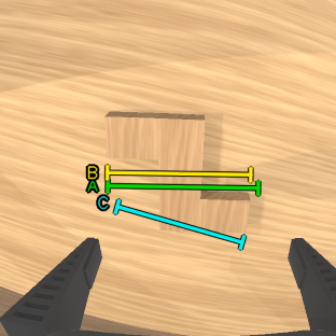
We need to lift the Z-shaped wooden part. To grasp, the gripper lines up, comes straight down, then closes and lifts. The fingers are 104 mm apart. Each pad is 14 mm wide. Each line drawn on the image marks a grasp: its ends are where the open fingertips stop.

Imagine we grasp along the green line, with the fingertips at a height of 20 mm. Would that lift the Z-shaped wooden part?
No
